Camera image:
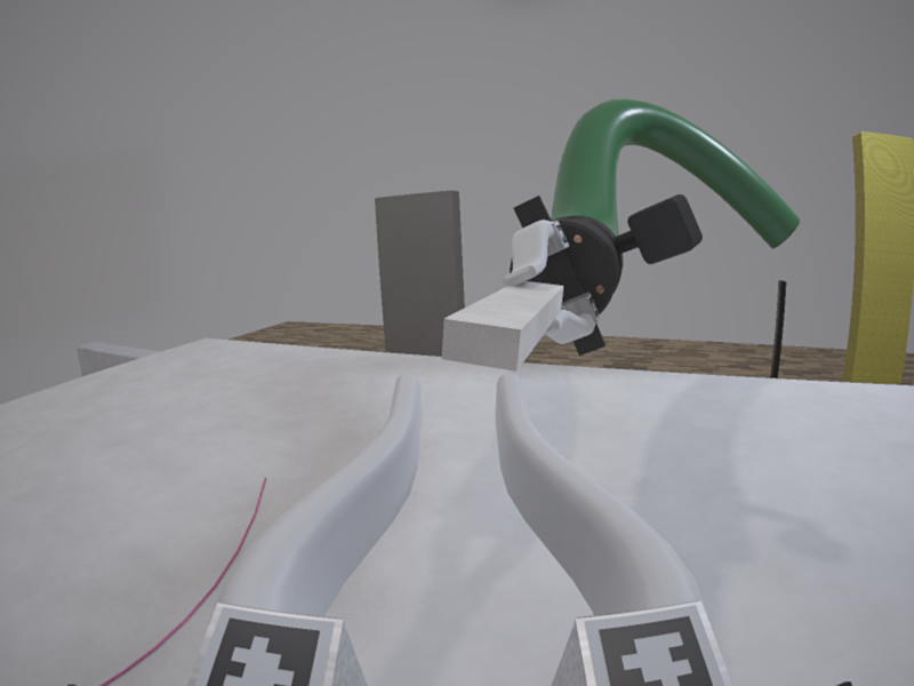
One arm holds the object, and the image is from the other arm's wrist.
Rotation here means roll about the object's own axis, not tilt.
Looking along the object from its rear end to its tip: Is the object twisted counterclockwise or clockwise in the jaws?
Counterclockwise
